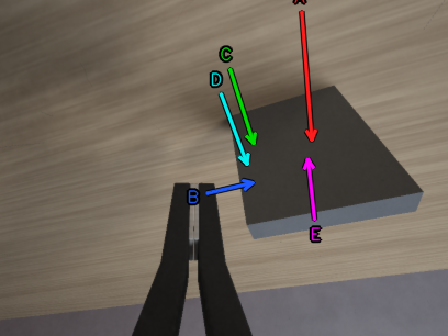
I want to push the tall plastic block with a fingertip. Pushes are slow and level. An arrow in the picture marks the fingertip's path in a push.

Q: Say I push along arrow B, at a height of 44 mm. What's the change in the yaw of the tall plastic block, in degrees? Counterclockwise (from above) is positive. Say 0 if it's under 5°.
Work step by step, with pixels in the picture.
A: The push goes from (207, 193) to (252, 182).
In the picture, it goes mostly right.
The center of mass is at (299, 152). Projected to the push's height, it's at (307, 170).
The push's line passes through the center of mass.
Pushing right, through the center of mass, slides it with almost no turn.
Answer: 0
